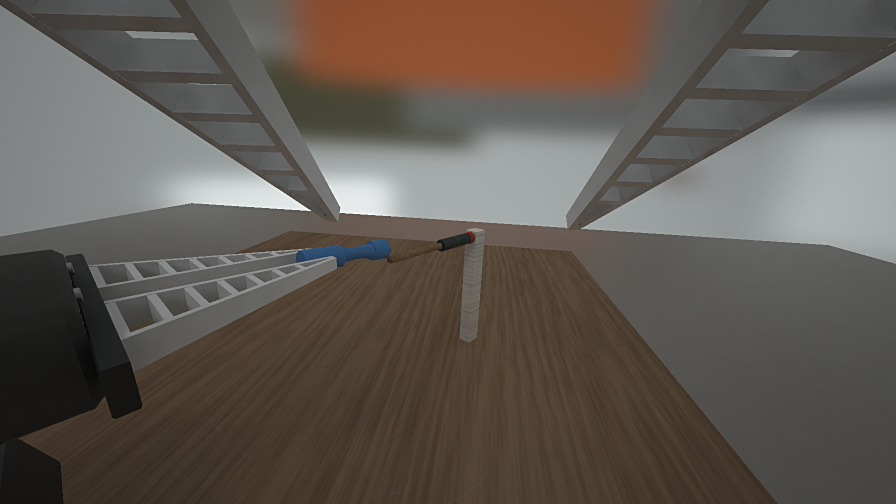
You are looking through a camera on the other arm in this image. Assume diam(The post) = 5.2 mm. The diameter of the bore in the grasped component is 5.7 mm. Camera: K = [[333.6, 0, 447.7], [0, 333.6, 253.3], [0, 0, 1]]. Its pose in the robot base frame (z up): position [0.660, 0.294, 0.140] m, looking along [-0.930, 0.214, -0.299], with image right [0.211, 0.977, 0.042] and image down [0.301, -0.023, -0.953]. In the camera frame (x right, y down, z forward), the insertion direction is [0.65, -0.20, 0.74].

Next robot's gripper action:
Tilt the grasped component's rear end 3.8 degrees toward the bottom of the picture, pivoting on its leading end. Shift the grasped component 8.1 mm toward the bottom of the picture and 3.3 mm away from the viewer. Then push it straight on.
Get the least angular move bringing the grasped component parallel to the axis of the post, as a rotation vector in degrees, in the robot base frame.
[2, 2, 3]
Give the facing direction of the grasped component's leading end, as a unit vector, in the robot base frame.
[-0.57, 0.82, -0.05]
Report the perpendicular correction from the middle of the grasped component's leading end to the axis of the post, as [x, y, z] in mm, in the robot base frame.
[0.1, 0.0, -8.8]
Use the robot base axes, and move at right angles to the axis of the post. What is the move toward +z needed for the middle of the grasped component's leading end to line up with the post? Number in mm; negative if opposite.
-8.8
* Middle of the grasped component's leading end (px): [385, 248]
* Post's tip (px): [388, 260]
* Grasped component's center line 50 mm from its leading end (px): [312, 260]
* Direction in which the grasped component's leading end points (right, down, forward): [0.68, -0.14, 0.72]
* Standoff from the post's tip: 2.8 mm
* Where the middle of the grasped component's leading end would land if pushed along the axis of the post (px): [388, 247]
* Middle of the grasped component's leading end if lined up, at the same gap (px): [385, 261]
